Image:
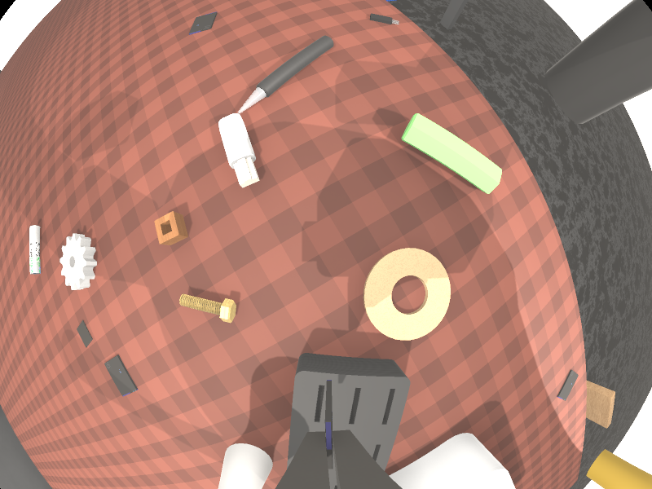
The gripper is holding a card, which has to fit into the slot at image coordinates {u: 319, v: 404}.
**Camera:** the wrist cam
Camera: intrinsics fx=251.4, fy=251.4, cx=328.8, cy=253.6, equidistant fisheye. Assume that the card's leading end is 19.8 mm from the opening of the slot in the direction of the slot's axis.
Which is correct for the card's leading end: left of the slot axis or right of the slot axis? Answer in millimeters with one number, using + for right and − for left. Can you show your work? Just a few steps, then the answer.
Leading end at (329, 402), slot at (319, 404)
Gap along the axis ≈ 19.8 mm
Pushed straight in, it lands at (328, 383)
Its miss has a component of 9.7 px right
Scale that way ≈ 1.89 px/mm
Offset = 9.7 / 1.89 = 5.1 mm
Answer: 5.1

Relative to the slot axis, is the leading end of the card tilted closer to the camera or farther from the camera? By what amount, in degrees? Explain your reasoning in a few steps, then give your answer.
If it were straight, the card would be seen about 32° from end-on
It's seen about 32° from end-on
Its tail end leans 32 - 32 = 0°
Answer: 0°

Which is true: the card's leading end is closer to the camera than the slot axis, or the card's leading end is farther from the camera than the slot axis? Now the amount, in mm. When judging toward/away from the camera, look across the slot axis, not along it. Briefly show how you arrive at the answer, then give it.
Leading end at (329, 402), slot at (319, 404)
Gap along the axis ≈ 19.8 mm
Pushed straight in, it lands at (328, 383)
Its miss has a component of 21.2 px closer to the camera
Scale that way ≈ 1.56 px/mm
Offset = 21.2 / 1.56 = 13.6 mm
Answer: Closer, 13.6 mm

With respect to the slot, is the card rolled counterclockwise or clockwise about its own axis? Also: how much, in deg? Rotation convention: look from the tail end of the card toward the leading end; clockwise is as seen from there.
Counterclockwise, 8°
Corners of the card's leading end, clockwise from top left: (326, 379), (331, 379), (332, 422), (328, 422)
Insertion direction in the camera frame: [-0.04, 0.04, 1.00]
